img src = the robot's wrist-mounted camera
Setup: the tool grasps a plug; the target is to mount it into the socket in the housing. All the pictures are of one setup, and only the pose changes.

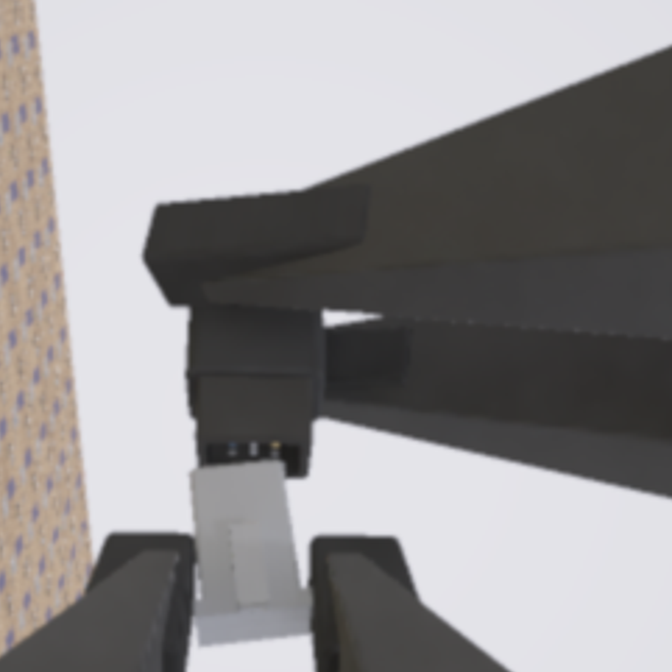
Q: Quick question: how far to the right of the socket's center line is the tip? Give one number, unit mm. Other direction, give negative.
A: -2

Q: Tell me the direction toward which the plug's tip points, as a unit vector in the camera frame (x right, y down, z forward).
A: [-0.12, -0.82, 0.55]

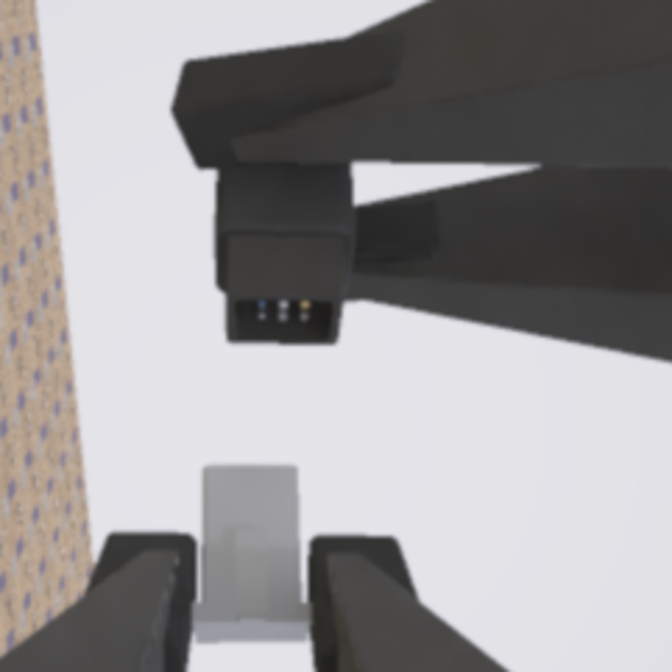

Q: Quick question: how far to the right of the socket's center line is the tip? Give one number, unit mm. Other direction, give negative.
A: -4

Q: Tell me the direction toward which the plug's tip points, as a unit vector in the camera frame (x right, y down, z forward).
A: [-0.01, -0.89, 0.46]

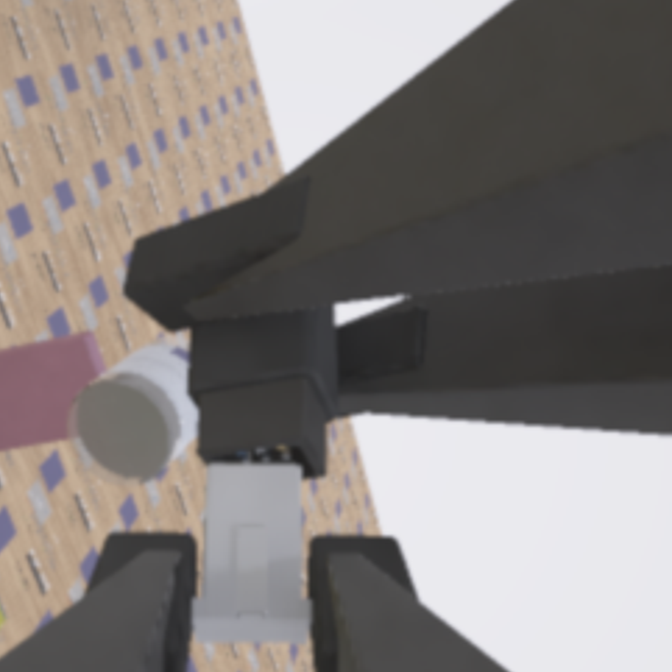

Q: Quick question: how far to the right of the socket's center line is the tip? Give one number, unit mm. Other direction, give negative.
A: -1

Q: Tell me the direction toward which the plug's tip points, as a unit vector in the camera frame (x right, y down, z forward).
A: [0.01, -0.87, 0.50]

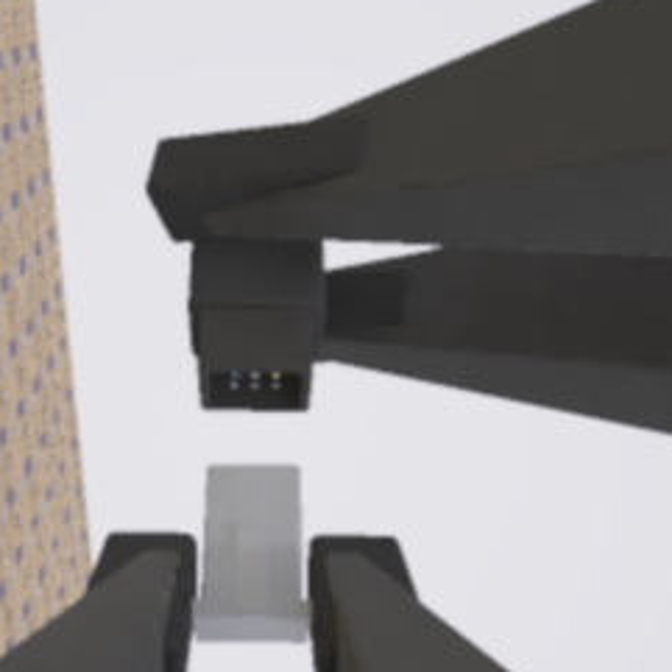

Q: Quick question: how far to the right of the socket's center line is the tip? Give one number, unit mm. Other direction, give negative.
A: 0

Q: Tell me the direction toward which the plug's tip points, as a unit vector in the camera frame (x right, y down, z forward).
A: [0.01, -0.87, 0.50]

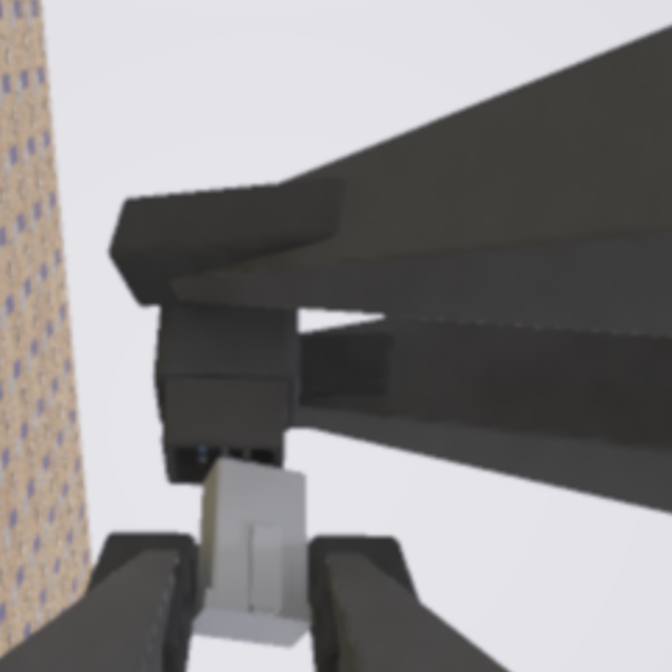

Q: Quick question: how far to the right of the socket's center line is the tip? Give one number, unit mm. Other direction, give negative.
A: 3

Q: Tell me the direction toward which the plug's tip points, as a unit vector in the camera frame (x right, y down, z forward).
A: [0.02, -0.84, 0.54]

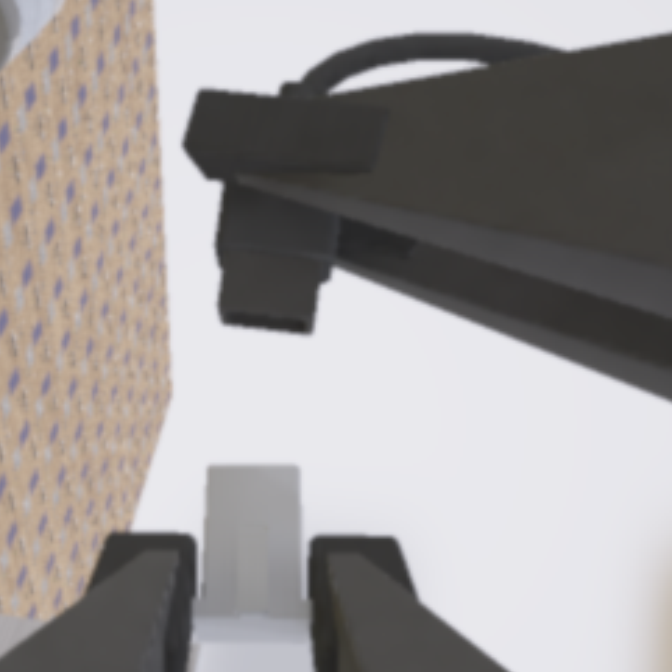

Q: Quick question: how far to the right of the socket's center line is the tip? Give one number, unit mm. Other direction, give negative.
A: 1

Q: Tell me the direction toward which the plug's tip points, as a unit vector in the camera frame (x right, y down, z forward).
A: [0.01, -0.87, 0.50]

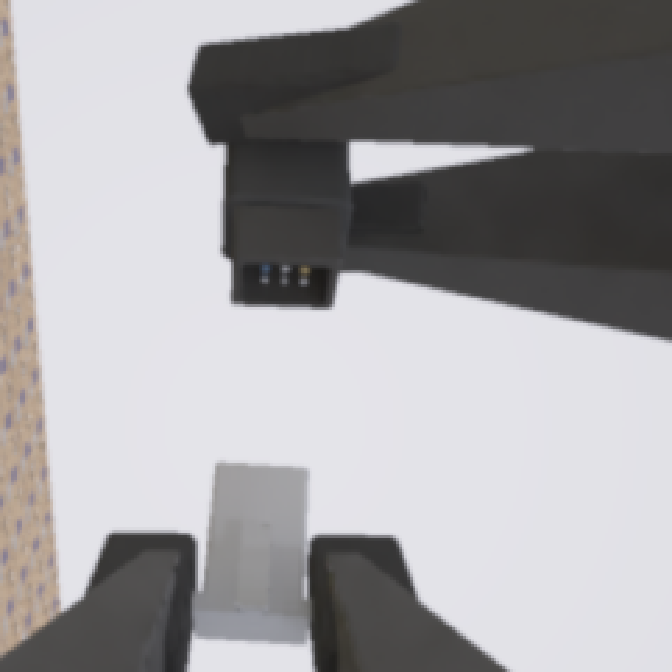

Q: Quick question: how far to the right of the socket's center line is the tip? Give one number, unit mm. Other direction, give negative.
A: -3

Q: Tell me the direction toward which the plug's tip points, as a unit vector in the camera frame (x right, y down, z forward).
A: [0.06, -0.84, 0.54]

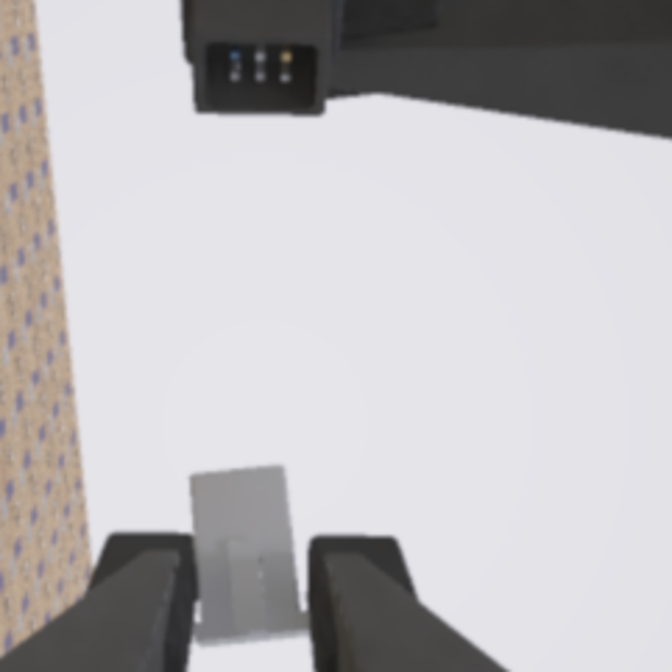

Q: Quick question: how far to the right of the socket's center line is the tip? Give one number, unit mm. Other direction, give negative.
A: -1

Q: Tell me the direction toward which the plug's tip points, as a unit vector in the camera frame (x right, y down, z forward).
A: [-0.10, -0.95, 0.29]
